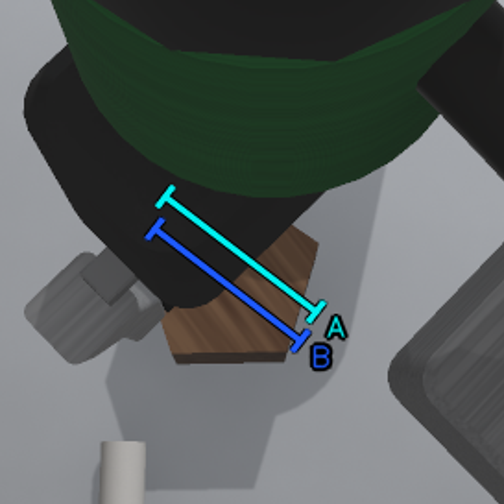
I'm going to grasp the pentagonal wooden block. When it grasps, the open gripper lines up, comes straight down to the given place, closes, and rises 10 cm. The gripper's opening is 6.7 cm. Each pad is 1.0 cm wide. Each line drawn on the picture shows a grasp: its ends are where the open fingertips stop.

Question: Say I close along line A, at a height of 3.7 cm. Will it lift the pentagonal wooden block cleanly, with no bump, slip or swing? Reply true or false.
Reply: false
